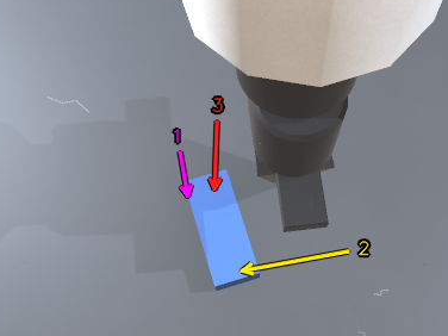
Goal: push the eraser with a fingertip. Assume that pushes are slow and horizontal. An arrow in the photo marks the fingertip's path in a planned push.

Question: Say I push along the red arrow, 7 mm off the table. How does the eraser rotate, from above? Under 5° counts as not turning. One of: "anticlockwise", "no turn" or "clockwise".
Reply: no turn
